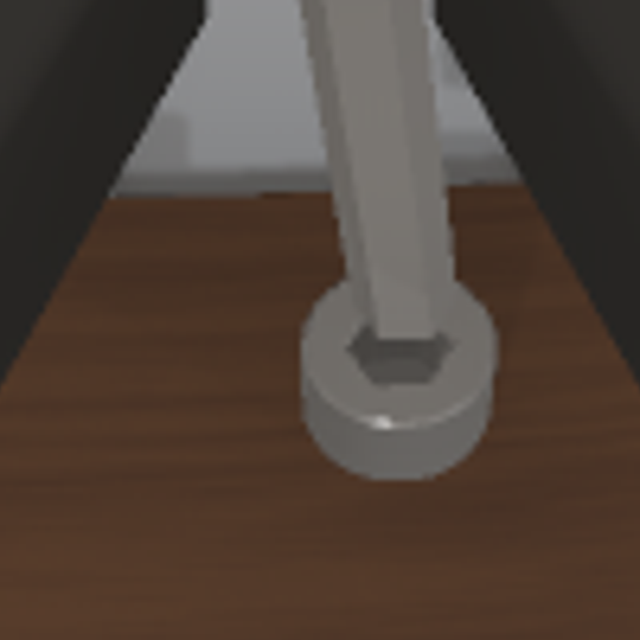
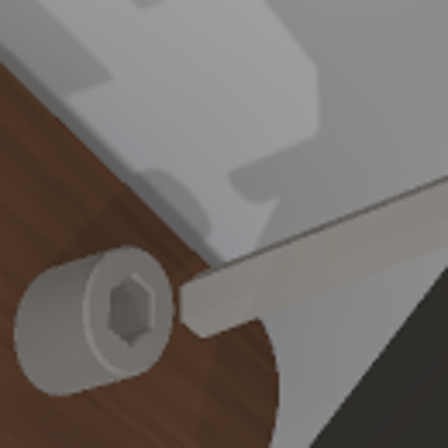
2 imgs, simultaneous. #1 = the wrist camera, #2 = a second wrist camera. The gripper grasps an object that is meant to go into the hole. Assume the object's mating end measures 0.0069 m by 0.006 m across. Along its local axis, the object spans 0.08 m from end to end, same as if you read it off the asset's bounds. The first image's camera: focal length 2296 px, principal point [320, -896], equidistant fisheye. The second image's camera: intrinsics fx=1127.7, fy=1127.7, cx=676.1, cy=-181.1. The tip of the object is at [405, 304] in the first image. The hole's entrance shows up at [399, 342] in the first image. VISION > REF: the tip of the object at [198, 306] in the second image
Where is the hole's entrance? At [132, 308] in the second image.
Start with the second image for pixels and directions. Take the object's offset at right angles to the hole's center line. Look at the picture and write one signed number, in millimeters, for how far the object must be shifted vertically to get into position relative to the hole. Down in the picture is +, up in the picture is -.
-1.7 mm

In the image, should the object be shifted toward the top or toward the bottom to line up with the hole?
Toward the top

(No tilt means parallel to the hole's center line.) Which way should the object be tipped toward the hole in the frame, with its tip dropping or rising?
rising

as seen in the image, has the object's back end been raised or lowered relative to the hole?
it's been raised.

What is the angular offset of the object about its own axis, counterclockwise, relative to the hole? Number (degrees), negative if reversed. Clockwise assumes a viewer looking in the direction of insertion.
-3

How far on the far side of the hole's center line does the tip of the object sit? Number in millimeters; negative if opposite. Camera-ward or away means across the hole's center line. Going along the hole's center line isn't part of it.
-1.5

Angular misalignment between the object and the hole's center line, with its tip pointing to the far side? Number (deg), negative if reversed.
4

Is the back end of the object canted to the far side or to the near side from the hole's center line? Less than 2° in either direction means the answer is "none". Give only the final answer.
Near side
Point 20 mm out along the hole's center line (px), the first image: [407, 196]
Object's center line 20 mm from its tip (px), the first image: [382, 144]
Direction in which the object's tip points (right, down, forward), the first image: [0.10, 0.86, 0.50]
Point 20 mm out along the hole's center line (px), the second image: [286, 263]
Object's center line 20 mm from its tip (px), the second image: [349, 247]
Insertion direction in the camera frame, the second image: [-0.93, 0.33, 0.19]
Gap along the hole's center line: 9.6 mm
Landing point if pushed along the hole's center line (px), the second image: [125, 327]
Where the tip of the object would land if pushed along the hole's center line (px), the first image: [402, 369]

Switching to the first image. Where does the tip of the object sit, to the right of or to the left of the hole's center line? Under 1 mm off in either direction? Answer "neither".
neither
